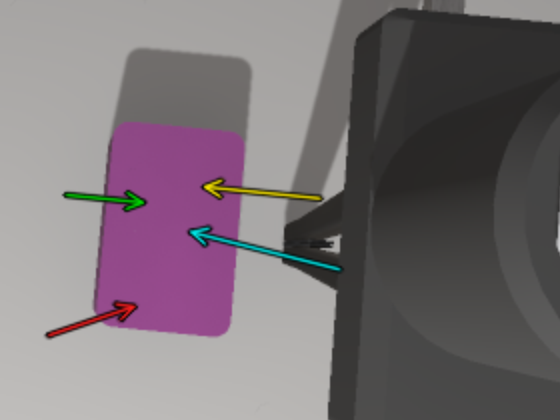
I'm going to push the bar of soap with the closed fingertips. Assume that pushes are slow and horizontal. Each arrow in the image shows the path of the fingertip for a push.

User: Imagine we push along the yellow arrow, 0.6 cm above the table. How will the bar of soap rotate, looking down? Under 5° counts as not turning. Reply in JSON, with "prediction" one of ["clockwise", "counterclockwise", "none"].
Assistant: {"prediction": "counterclockwise"}
